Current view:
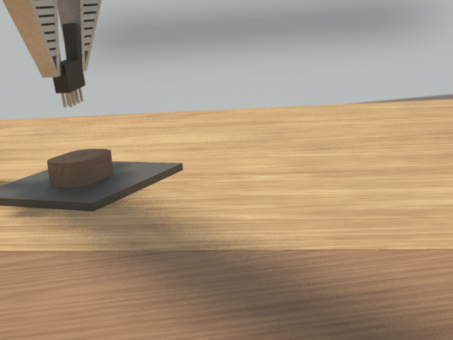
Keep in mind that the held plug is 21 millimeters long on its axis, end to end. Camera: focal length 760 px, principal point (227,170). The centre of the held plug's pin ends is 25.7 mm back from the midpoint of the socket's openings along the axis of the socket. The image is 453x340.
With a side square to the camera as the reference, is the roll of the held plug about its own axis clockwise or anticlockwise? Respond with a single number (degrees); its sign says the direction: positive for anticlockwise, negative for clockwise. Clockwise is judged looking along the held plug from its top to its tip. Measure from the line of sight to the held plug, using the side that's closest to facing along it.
-33.4

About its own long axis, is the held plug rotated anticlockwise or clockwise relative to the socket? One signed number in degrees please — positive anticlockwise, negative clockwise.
4.8

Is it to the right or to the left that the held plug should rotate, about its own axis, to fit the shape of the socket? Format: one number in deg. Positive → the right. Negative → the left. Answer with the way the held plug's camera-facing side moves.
-4.8

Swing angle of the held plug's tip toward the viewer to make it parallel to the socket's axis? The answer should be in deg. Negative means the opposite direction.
5.9

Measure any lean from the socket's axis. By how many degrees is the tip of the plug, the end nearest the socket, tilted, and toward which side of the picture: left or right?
3.8° to the right

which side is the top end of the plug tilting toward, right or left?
left

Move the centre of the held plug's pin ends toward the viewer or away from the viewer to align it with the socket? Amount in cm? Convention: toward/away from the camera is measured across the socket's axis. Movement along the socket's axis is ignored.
Can't tell exactly from this view: somewhere between 0.70 cm toward and 0.50 cm away. I'd look again from closer, or from another side.
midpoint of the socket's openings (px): (84,153)
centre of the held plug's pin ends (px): (73,104)
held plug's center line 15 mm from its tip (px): (68,74)
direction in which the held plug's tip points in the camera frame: [0.12, 0.94, 0.32]
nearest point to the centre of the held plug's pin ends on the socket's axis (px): (78,103)
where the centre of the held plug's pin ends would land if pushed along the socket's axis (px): (79,155)
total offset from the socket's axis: 0.40 cm
